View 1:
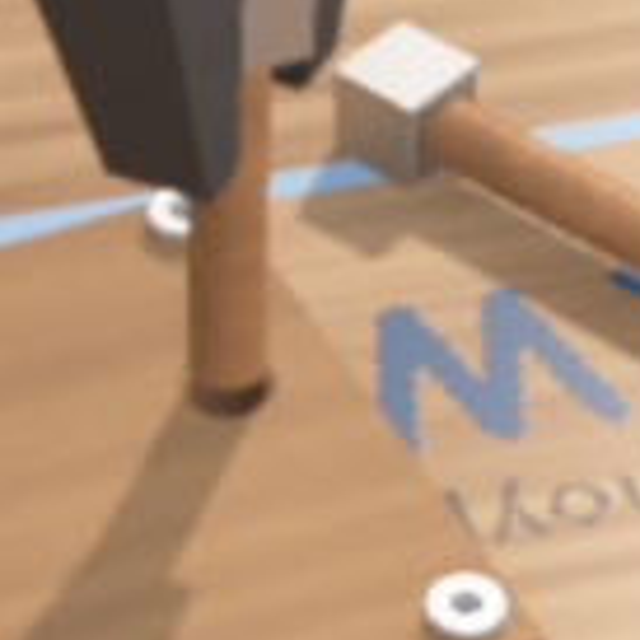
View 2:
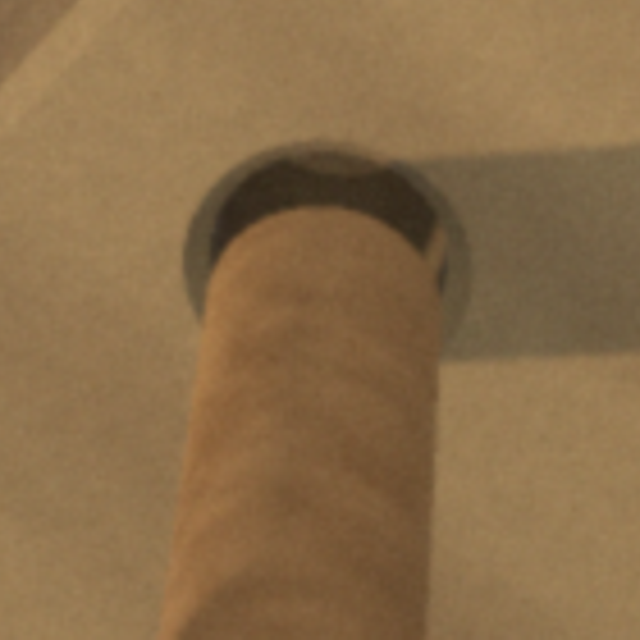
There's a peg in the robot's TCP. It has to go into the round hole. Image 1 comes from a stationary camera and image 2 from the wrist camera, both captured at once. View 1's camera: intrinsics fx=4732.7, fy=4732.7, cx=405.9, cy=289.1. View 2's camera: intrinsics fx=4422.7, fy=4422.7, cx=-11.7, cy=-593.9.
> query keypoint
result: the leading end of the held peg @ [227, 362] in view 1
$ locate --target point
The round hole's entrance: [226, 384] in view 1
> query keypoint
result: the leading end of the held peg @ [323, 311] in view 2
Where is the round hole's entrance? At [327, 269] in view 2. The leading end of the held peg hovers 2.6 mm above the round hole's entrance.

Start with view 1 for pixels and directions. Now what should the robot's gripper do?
It's lined up and straight, so push it straight in.
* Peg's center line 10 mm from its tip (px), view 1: [227, 273]
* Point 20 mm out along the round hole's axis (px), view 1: [227, 205]
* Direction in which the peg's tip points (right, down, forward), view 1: [-0.03, 0.76, 0.64]
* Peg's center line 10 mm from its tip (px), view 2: [306, 496]
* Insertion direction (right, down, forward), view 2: [0.12, -0.32, 0.94]
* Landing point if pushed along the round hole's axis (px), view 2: [327, 267]
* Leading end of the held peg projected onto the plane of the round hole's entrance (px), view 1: [227, 384]
